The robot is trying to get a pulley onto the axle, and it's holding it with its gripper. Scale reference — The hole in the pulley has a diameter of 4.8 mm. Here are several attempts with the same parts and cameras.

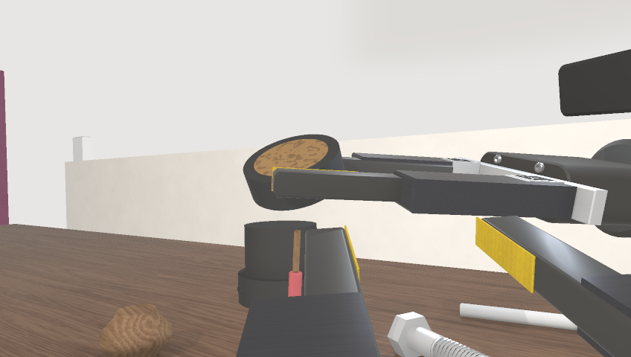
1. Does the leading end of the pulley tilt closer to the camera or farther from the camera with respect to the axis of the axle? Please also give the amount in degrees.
farther, 25 degrees

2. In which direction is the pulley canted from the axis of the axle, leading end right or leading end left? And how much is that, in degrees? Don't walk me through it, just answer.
right, 17 degrees
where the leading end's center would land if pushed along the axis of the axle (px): (296, 231)
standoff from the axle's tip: 23.4 mm

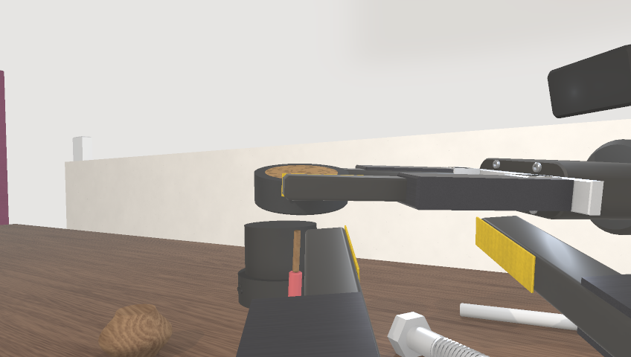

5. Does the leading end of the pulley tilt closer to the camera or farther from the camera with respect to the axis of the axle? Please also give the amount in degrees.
farther, 9 degrees

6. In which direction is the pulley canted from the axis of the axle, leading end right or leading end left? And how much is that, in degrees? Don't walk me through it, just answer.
right, 2 degrees
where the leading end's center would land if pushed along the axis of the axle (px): (300, 229)
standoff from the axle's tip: 14.1 mm

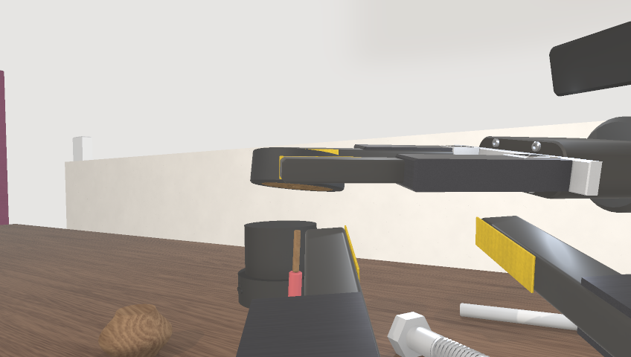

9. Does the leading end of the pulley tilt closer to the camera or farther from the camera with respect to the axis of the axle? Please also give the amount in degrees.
closer, 9 degrees

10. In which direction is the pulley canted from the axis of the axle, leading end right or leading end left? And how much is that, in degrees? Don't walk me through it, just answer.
left, 3 degrees
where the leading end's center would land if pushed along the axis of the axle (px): (295, 230)
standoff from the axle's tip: 21.6 mm

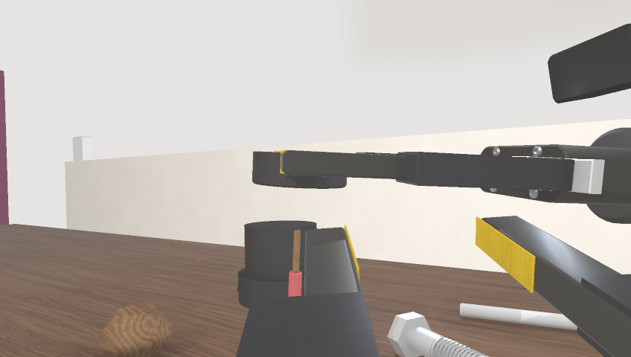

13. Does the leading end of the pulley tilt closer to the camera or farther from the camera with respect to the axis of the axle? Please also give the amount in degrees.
0 degrees

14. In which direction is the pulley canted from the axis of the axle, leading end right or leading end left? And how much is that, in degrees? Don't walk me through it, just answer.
0 degrees
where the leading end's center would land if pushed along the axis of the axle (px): (297, 230)
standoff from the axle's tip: 22.8 mm

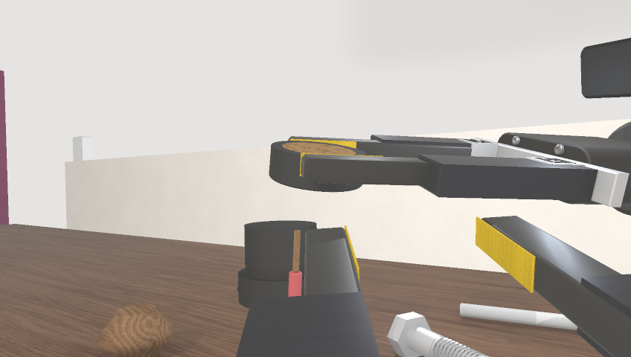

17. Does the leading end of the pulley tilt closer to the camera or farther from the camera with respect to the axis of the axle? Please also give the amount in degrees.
farther, 10 degrees

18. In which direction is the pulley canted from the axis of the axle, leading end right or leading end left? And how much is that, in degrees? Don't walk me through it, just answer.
left, 3 degrees
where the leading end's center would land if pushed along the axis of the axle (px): (313, 230)
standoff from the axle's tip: 25.7 mm

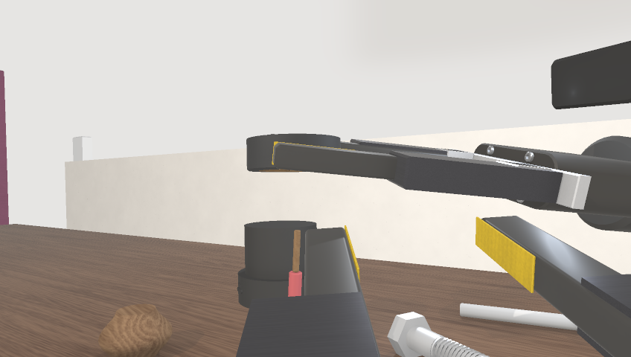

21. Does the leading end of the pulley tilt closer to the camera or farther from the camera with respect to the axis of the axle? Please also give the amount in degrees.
closer, 4 degrees

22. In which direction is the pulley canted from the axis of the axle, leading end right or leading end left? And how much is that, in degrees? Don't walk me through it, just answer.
right, 3 degrees
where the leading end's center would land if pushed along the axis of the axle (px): (291, 229)
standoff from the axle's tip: 29.6 mm

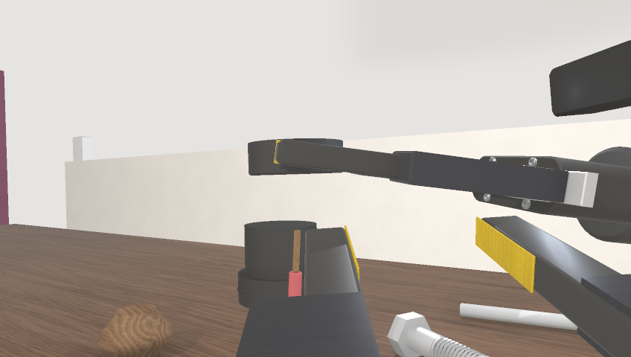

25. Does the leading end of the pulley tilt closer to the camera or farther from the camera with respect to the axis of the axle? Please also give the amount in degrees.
closer, 3 degrees

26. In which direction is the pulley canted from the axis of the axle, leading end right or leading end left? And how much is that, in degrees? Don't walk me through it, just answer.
right, 4 degrees
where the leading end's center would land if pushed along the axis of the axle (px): (294, 230)
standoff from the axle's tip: 28.0 mm

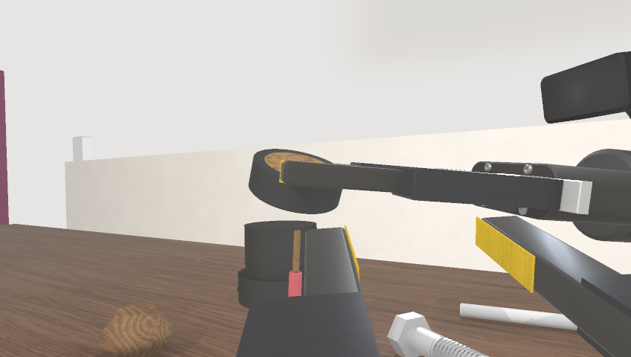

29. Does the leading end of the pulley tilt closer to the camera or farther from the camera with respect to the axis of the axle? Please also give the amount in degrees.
farther, 17 degrees

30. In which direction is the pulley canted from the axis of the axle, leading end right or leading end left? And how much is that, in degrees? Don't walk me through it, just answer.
left, 10 degrees
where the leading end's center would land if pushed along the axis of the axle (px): (292, 228)
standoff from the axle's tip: 17.9 mm
